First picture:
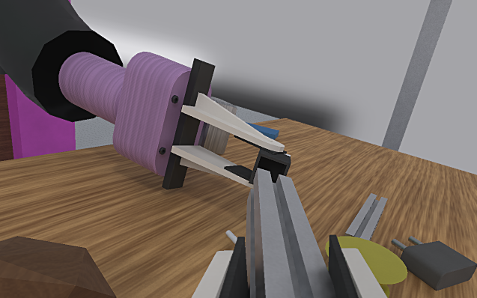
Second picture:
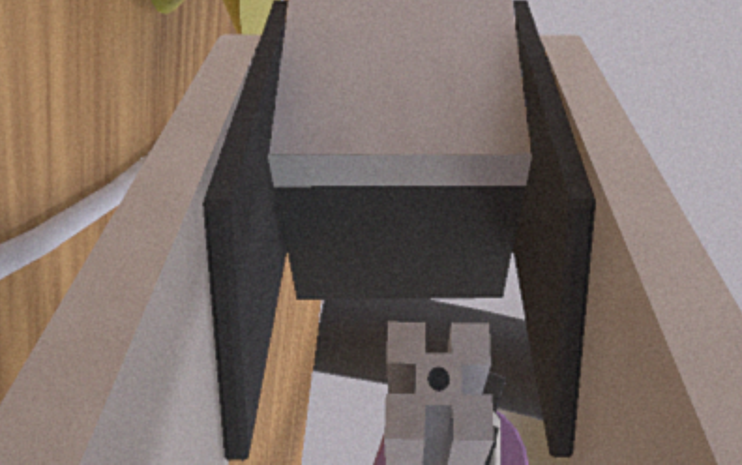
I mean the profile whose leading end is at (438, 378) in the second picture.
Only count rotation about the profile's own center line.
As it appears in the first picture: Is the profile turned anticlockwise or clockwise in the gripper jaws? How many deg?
20° clockwise

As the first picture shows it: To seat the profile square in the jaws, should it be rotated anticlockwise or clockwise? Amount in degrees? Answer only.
20° anticlockwise

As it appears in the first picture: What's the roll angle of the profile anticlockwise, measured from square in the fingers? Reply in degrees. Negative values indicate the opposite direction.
-20

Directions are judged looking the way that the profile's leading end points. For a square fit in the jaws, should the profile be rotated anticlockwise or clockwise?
anticlockwise
